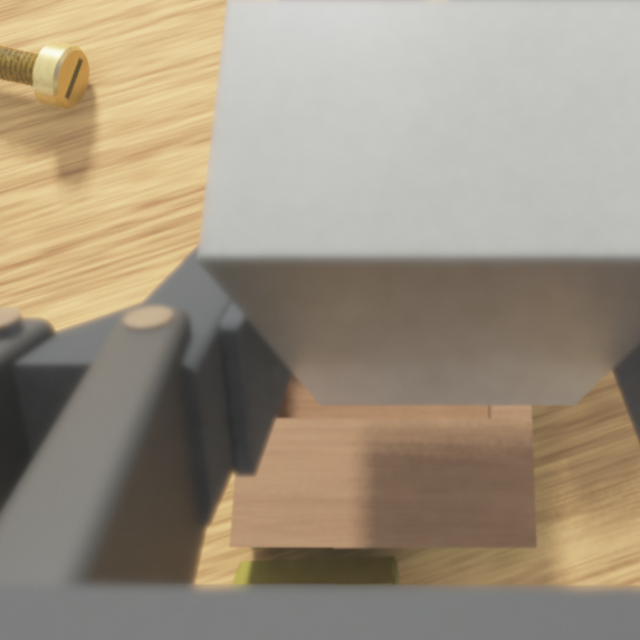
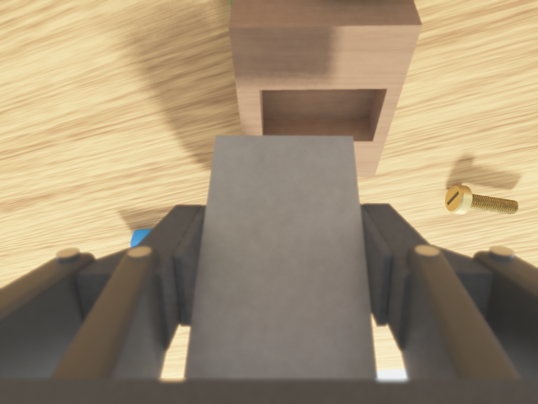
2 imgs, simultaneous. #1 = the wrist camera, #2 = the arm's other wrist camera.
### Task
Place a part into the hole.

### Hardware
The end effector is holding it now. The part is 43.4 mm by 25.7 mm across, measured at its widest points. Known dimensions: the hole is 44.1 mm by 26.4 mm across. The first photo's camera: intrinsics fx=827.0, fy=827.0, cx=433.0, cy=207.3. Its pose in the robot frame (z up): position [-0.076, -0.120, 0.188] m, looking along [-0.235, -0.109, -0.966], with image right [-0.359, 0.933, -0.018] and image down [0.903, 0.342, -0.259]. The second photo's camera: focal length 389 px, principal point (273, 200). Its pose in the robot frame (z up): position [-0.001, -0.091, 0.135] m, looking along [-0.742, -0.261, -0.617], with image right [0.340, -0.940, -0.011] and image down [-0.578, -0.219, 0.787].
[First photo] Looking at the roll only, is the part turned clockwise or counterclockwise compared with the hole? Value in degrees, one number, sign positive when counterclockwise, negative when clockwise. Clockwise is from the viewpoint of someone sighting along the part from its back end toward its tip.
0

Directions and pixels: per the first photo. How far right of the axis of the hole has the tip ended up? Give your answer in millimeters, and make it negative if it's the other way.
13.6

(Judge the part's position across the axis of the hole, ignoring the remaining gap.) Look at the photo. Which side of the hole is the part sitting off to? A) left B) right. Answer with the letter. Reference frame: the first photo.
B

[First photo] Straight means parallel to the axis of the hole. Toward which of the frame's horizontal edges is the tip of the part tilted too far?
Toward the bottom edge

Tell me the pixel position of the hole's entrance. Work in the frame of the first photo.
(379, 350)

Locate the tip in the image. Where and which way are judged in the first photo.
(447, 331)

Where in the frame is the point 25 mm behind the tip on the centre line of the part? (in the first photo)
(449, 292)

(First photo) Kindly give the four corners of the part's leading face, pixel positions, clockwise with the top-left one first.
(327, 262), (565, 262), (574, 405), (320, 405)

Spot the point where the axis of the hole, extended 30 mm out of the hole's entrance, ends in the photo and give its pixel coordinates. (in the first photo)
(364, 320)

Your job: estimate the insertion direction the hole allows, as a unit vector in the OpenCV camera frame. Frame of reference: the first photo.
[0.02, 0.33, 0.94]

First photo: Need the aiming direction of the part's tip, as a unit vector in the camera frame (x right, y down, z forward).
[0.00, 0.37, 0.93]

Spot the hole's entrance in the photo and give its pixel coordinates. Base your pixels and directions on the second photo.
(320, 117)

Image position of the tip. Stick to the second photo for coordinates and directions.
(283, 159)

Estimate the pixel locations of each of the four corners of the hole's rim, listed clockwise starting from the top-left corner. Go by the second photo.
(259, 90), (387, 88), (372, 141), (262, 142)

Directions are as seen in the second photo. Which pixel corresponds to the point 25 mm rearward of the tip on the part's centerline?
(282, 224)

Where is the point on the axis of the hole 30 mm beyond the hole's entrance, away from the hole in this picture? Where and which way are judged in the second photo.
(325, 182)

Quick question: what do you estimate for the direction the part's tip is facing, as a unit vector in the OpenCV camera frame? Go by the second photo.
[0.03, -0.85, 0.52]

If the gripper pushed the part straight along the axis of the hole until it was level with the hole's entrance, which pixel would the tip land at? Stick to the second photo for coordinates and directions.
(283, 117)

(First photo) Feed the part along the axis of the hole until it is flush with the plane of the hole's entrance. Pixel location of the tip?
(447, 350)
